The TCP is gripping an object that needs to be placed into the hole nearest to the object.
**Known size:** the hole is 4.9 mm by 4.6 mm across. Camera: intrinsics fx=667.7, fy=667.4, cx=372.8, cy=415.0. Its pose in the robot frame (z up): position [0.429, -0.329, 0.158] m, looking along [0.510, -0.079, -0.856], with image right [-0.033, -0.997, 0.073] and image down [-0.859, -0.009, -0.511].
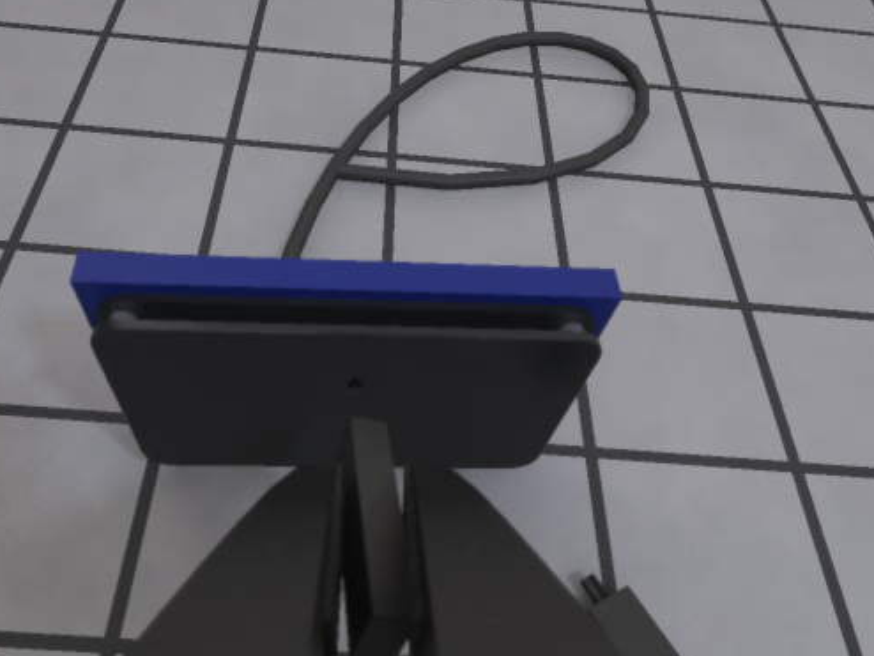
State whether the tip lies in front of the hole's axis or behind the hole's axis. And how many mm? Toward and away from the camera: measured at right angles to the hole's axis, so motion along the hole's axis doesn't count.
3.7 mm in front

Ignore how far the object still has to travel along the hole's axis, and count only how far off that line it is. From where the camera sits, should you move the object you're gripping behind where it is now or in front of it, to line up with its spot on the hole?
Behind

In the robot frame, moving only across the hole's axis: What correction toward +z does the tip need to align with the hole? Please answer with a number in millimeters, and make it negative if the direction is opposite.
-3.7

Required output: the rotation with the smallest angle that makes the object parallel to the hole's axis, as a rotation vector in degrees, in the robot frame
[0, -19, -3]

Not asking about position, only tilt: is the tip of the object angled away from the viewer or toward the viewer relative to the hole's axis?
away

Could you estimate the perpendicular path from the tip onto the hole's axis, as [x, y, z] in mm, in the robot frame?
[0.0, 0.0, -3.7]

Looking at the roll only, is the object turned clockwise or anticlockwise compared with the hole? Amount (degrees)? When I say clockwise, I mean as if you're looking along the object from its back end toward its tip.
Unclear from this view: probably between 44 degrees clockwise and 6 degrees clockwise. A closer look or another angle would help.

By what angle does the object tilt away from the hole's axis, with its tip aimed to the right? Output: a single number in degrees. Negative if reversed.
-4

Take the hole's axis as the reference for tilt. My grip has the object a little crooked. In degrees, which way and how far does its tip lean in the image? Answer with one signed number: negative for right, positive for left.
4°
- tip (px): [356, 420]
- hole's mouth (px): [354, 384]
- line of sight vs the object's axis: 41 degrees
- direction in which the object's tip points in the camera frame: [-0.10, -0.65, 0.76]
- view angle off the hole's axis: 57 degrees
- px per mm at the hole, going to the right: 4.8
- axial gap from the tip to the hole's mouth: 10.9 mm
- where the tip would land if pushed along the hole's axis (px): [355, 374]
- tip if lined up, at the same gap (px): [355, 429]
